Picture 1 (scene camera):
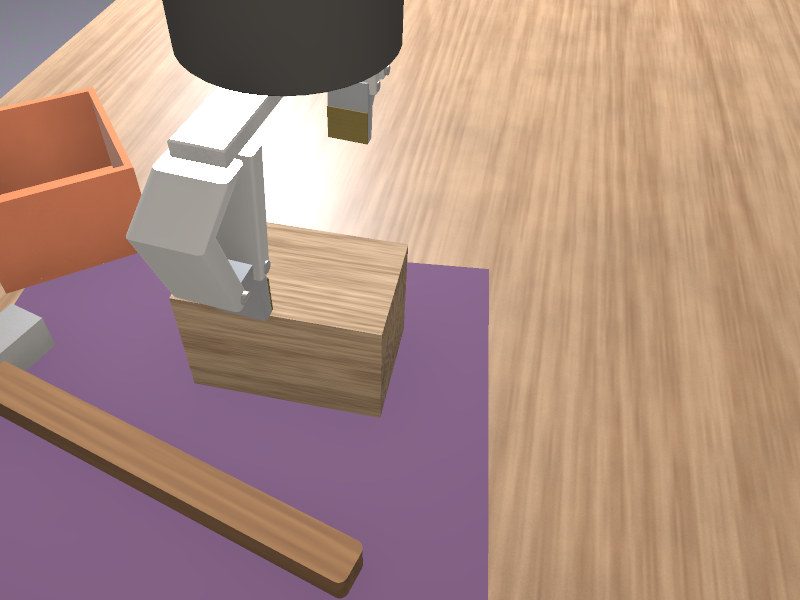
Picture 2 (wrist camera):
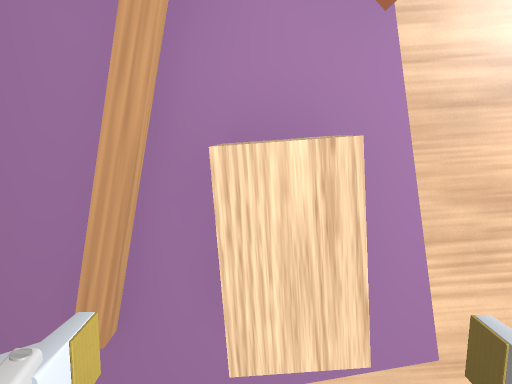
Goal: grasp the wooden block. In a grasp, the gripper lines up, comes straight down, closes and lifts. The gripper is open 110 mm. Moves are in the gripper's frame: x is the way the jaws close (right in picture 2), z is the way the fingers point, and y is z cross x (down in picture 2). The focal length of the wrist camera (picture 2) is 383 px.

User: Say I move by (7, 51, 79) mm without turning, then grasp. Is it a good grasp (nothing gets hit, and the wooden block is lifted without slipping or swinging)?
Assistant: No.

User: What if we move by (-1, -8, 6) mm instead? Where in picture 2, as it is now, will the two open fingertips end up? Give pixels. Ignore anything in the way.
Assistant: (102, 309) and (455, 312)

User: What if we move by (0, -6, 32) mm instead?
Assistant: (132, 284) and (422, 286)
